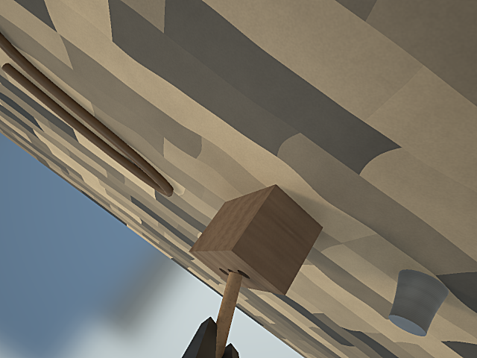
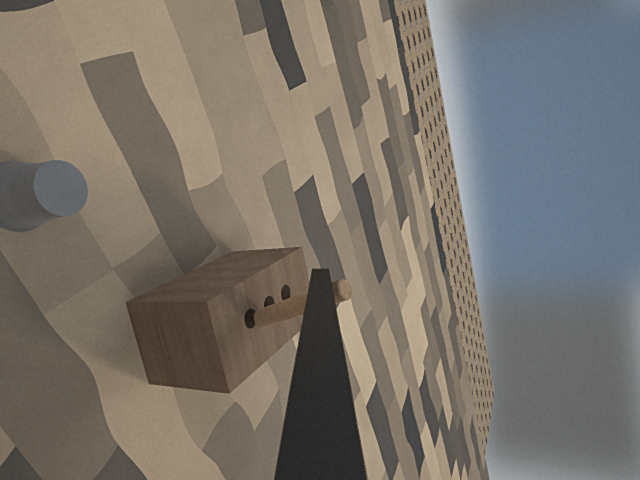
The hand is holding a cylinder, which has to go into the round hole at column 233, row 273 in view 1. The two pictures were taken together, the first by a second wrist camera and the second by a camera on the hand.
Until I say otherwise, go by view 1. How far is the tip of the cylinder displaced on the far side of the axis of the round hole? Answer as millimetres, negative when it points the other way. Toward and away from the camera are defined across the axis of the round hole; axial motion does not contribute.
-8.0
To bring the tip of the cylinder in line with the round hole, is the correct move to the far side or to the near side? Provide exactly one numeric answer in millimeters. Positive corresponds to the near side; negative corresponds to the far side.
-8.0
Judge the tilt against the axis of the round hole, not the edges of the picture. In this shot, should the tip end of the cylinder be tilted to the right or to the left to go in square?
It should be tilted to the right.
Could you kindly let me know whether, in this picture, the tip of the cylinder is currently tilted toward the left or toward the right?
The tip is tilted toward the left.
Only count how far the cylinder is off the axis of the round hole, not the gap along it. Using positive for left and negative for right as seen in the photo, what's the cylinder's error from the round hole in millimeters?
-1.2 mm
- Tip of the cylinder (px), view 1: (236, 273)
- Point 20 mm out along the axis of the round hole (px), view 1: (209, 310)
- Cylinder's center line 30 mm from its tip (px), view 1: (218, 343)
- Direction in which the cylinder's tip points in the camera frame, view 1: [0.25, -0.88, 0.41]
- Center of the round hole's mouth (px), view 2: (269, 305)
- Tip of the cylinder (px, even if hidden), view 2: (260, 318)
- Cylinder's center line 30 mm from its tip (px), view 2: (325, 296)
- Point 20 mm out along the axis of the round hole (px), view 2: (318, 305)
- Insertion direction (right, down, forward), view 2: [-0.88, 0.06, 0.48]
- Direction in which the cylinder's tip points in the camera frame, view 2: [-0.73, 0.33, 0.60]
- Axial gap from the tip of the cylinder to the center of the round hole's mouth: 1.0 mm
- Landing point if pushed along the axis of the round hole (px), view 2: (257, 318)
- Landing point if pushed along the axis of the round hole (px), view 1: (237, 271)
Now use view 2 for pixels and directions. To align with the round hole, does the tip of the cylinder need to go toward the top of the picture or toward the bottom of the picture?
Up
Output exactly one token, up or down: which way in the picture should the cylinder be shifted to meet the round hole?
up
